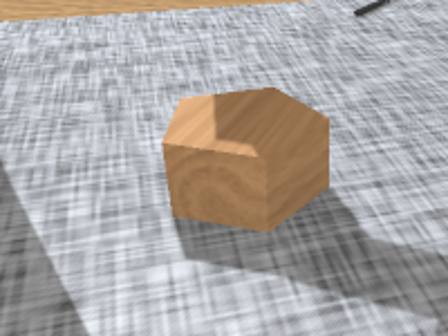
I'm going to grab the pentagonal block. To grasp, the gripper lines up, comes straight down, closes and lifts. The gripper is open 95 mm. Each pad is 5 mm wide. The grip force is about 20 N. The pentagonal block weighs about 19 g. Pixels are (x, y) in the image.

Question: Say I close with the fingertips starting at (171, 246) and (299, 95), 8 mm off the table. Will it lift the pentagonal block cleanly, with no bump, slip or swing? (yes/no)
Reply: yes
